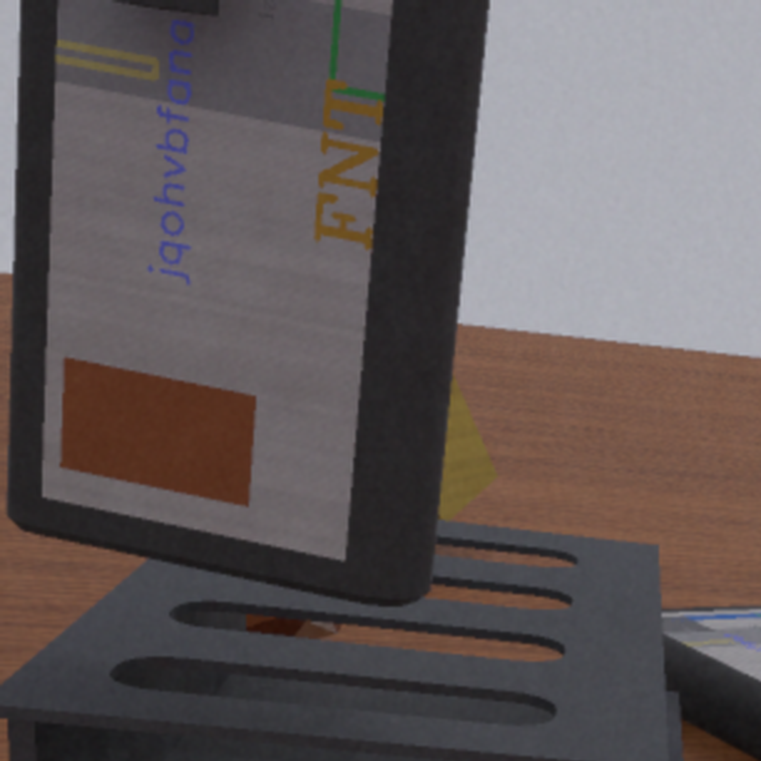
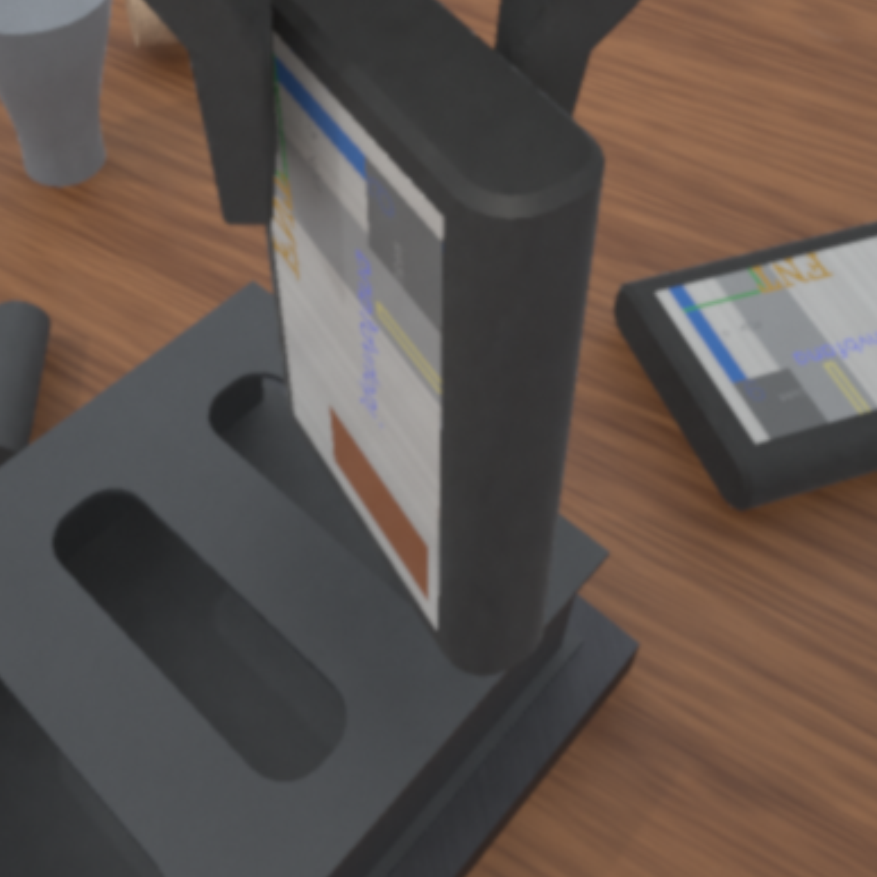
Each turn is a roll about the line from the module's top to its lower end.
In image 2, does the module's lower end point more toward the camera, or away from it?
Away

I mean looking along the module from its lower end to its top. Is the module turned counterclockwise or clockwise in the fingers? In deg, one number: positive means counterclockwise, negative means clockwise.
-29
